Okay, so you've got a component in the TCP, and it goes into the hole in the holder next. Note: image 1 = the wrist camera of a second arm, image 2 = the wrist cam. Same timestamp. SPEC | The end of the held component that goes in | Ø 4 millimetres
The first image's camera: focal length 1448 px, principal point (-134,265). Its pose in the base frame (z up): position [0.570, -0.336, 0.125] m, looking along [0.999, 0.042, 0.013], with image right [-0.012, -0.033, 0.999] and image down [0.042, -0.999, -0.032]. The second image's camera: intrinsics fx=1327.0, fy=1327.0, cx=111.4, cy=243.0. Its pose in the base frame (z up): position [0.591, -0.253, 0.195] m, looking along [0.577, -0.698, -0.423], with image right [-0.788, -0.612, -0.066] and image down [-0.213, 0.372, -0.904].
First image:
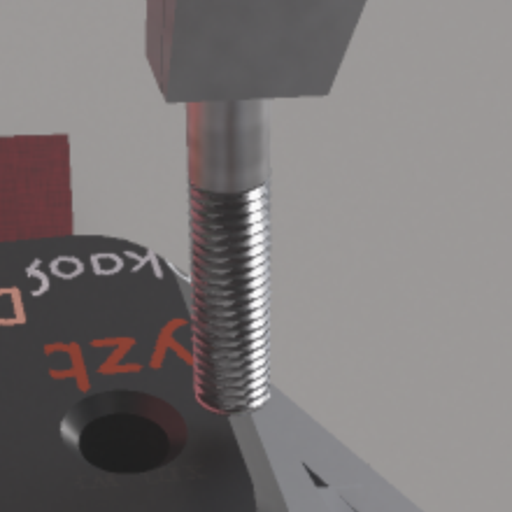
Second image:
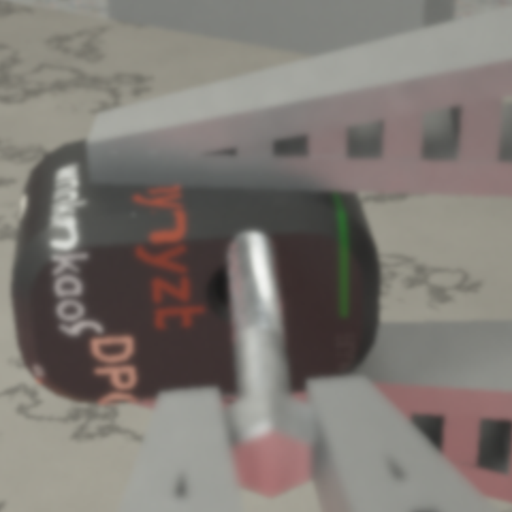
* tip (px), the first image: (231,394)
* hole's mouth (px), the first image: (123,430)
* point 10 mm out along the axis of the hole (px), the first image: (126,282)
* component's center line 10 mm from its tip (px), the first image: (229,237)
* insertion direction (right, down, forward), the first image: [0.09, 0.82, 0.57]
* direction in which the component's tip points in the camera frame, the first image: [0.15, 0.83, 0.54]
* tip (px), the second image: (251,250)
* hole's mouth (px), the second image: (243,292)
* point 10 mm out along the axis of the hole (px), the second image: (253,354)
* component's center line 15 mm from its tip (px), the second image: (260,356)
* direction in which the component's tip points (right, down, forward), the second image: [0.04, -0.54, 0.84]
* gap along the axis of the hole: 2.4 mm
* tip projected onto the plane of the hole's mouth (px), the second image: (248,237)
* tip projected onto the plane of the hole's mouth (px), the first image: (229,428)
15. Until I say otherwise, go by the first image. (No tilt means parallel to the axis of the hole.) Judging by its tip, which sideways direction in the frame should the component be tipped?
Left
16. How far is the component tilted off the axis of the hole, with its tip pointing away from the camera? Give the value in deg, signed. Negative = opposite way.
-1
